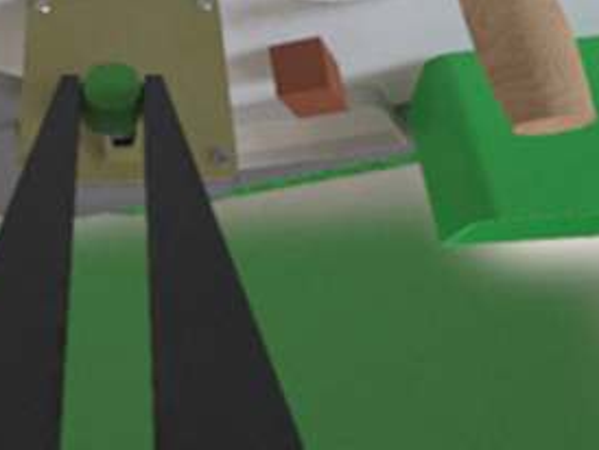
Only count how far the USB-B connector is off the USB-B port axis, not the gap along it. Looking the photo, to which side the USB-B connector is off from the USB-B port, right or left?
Left

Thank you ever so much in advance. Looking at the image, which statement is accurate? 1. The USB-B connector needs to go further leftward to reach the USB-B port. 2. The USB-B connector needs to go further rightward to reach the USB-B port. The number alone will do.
2

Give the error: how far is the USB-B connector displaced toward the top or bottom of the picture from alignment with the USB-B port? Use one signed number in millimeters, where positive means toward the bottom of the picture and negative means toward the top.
+4 mm

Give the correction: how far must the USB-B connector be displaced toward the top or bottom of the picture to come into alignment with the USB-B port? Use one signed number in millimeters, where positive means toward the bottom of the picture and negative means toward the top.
-4 mm
